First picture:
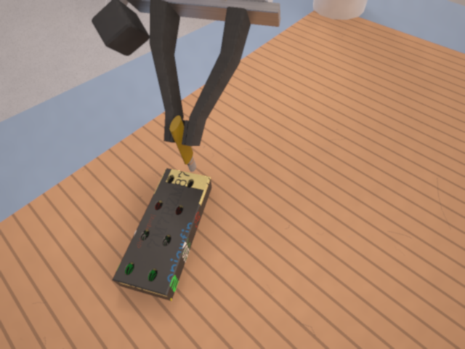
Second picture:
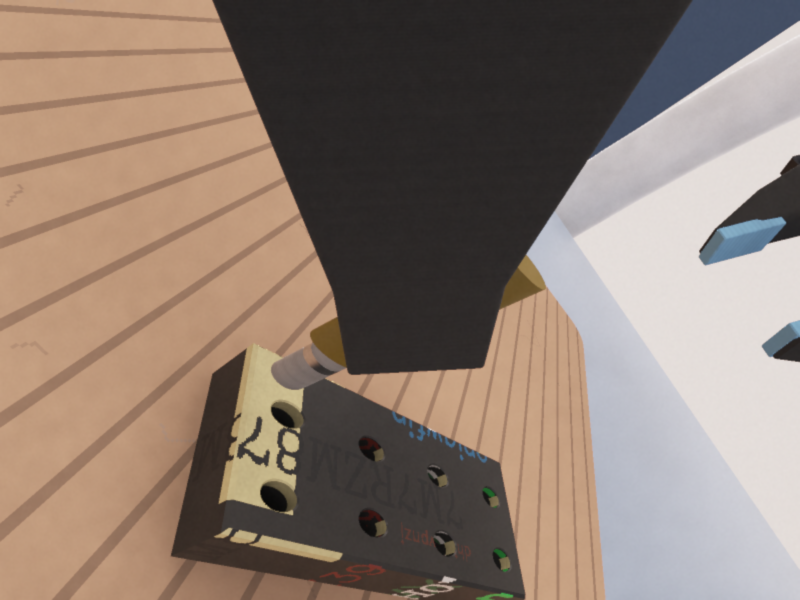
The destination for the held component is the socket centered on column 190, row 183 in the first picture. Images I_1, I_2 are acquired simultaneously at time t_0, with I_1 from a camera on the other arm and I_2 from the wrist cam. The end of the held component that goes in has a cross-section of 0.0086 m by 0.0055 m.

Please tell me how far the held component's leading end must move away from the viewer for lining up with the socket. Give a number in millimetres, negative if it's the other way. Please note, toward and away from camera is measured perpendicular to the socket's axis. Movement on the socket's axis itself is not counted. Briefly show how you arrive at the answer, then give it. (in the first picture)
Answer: The first picture: tip at (193, 167), socket at (190, 183)
The second picture: tip at (287, 376), socket at (288, 414)
Let g be the gap along the axis, d the offset away from the first picture's camera, and s the offset to the right in the first picture
s ≈ 5.3 mm
In the first picture it looks 11.5 mm out along the axis: 0.57 g + 0.82 d - 0.02 s = 11.5
In the second picture it looks 3.3 mm out along the axis: 0.7 g - 0.7 d + 0.16 s = 3.3
Solving: g = 10.4 mm, d = 6.9 mm
=> -6.9

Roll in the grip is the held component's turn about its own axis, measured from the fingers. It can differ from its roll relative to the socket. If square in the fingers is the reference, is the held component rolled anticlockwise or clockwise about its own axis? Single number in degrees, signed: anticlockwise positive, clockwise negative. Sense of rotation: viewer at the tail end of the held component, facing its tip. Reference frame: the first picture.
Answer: 1

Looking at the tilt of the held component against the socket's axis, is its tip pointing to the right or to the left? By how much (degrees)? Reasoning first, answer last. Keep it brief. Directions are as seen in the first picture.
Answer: Tip at (193, 167)
50 mm back along its center line: (176, 126)
If it were straight, that would be at (183, 124)
The difference has a component of 6.9 px to the left
At about 1.48 px/mm, that's 6.9 / 1.48 = 4.7 mm
Its tail end leans asin(4.7 / 50) = 5° that way, so its tip points to the right
=> 5 degrees right

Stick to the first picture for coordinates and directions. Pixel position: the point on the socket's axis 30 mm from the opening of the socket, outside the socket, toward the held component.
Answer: (184, 161)

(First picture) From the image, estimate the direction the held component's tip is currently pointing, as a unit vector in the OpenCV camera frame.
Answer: [0.12, 0.55, 0.82]

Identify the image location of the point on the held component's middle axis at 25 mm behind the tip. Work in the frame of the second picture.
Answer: (381, 330)

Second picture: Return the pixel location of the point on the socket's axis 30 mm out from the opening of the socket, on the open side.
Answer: (388, 355)

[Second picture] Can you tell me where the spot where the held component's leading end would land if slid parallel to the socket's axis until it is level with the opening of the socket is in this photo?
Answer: (255, 396)

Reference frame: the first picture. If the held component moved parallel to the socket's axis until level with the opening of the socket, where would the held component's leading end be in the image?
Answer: (194, 175)
